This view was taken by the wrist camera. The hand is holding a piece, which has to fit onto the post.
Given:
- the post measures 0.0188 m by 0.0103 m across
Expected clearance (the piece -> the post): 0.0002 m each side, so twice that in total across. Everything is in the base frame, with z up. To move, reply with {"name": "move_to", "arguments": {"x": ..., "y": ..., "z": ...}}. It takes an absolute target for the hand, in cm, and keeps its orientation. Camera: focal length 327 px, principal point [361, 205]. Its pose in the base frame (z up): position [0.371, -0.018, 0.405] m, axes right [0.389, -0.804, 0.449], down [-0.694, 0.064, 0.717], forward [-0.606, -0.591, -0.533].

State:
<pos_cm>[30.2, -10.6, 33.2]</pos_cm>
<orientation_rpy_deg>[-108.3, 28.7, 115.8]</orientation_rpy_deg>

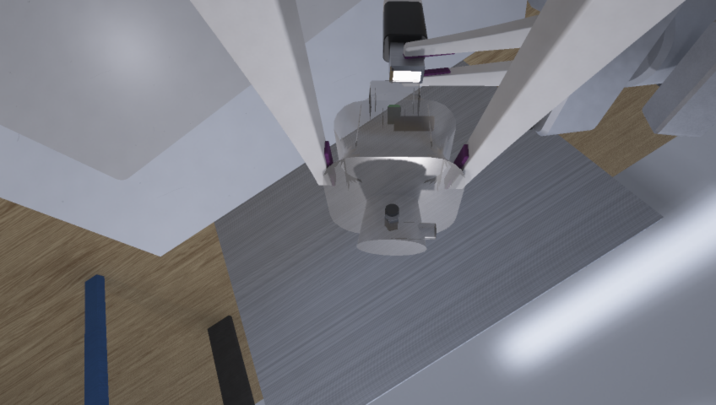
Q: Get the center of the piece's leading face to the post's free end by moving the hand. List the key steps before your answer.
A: Now at [30.2, -10.6, 33.2]
Move by [0.5, -1.4, -1.2]
x: 30.2 + 0.5 = 30.7
y: -10.6 - 1.4 = -12.0
z: 33.2 - 1.2 = 32.0
Answer: {"name": "move_to", "arguments": {"x": 30.7, "y": -12.0, "z": 32.0}}

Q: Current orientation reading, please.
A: [-108.3, 28.7, 115.8]

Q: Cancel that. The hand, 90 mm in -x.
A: {"name": "move_to", "arguments": {"x": 21.2, "y": -10.6, "z": 33.2}}
